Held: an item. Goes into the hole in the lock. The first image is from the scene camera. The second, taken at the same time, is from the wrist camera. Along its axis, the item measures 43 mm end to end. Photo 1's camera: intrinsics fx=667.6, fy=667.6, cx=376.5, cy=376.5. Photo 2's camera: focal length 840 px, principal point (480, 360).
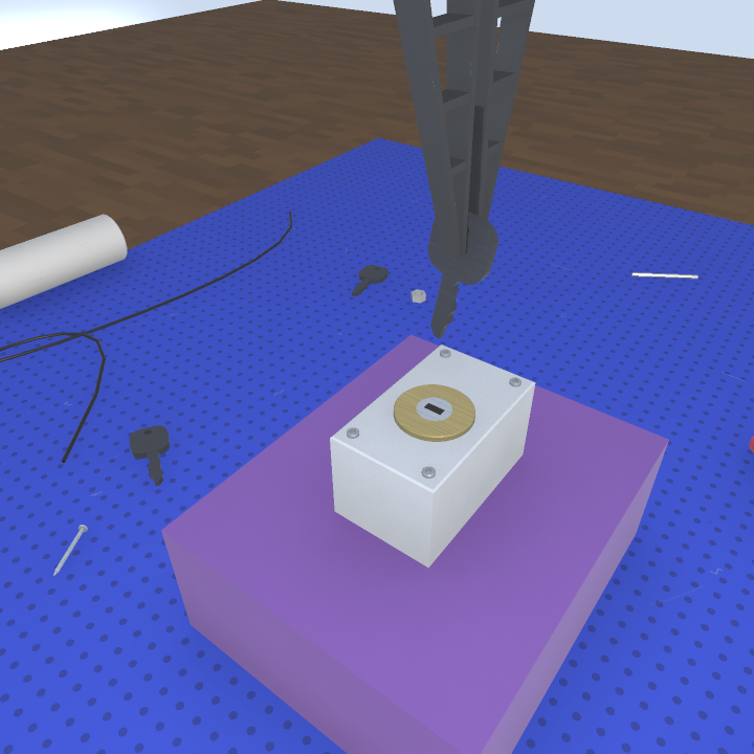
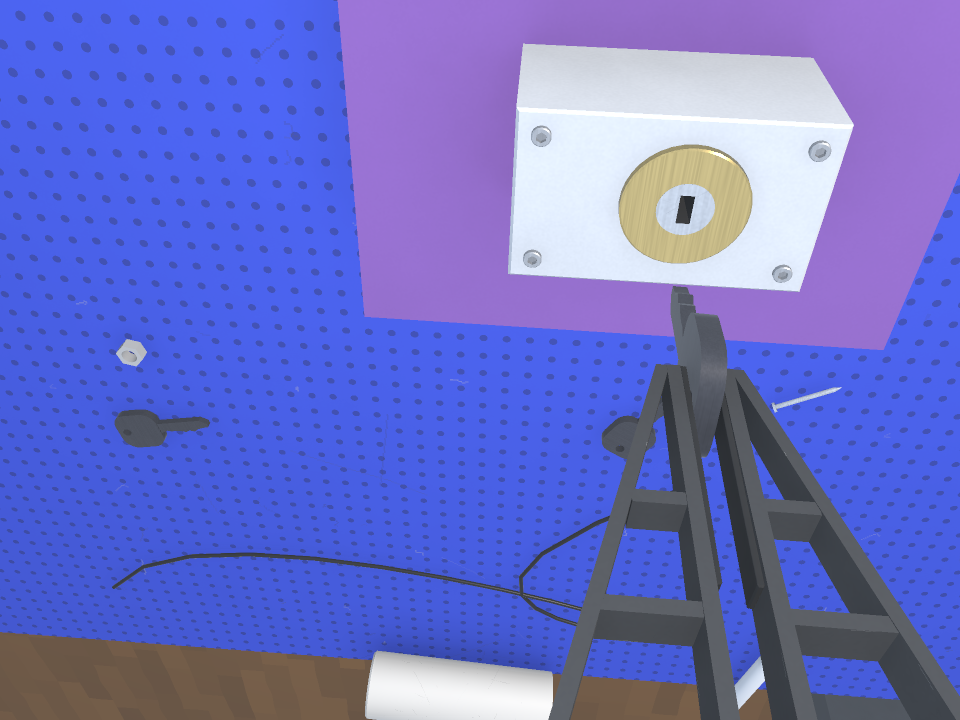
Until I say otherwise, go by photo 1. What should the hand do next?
Swing the item's back end 8.8° to the left and 2.6° further from the camera, pivoting on its tip. Move the item 4 mm nearer to the camera. Then push it straight in.
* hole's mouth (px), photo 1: (434, 409)
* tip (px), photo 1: (439, 335)
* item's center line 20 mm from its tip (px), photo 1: (452, 283)
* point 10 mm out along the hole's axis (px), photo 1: (435, 386)
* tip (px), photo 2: (679, 291)
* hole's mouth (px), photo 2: (685, 209)
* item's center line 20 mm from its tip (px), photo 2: (689, 343)
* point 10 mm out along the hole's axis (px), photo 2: (690, 234)
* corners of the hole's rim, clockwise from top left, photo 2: (680, 195), (695, 196), (689, 224), (675, 223)
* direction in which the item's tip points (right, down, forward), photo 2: [0.11, -0.52, 0.85]
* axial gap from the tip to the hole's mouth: 27 mm
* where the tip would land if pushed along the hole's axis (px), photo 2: (666, 217)
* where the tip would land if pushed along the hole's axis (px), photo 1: (435, 401)
